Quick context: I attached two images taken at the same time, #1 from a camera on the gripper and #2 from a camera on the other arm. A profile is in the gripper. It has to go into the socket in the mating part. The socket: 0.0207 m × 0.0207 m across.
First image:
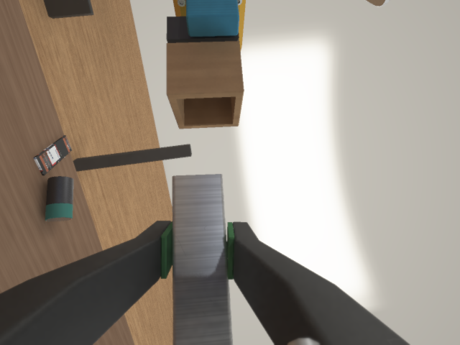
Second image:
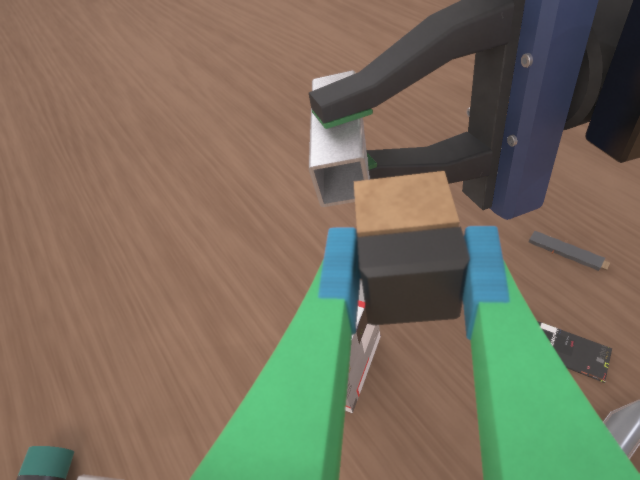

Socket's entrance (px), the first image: (207, 112)
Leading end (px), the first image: (197, 180)
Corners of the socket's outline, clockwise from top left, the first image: (175, 99), (235, 96), (232, 124), (184, 126)
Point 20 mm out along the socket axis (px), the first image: (209, 162)
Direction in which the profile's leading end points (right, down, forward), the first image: [-0.07, -0.96, 0.27]
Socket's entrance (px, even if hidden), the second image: (399, 207)
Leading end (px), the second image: (341, 183)
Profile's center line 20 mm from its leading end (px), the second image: (339, 150)
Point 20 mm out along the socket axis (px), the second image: (392, 168)
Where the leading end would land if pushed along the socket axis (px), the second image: (342, 227)
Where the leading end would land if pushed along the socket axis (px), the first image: (196, 134)
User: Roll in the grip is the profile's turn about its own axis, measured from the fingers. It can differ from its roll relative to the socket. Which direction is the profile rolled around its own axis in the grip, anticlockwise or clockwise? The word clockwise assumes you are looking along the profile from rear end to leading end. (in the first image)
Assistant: Clockwise
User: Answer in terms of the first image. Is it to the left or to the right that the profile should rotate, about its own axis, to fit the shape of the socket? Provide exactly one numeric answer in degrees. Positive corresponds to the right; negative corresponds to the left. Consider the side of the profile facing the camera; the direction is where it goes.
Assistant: -4
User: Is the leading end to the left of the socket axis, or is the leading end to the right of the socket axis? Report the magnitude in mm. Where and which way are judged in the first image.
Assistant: 5.0 mm left
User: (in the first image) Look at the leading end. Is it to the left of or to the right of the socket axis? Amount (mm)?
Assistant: 5.0 mm left
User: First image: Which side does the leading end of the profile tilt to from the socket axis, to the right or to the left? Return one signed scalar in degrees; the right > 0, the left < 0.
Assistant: 0
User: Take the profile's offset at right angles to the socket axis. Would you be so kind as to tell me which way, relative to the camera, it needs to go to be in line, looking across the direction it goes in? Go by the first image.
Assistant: Toward the camera
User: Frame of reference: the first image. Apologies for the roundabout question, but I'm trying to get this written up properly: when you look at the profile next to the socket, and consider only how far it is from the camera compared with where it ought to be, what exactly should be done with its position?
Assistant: Move it closer to the camera
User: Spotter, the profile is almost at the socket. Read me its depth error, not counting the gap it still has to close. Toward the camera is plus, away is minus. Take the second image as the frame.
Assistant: -6.0 mm
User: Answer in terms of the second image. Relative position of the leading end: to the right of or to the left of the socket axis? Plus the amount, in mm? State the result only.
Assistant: 18.6 mm left
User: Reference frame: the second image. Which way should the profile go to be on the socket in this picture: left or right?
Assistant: right
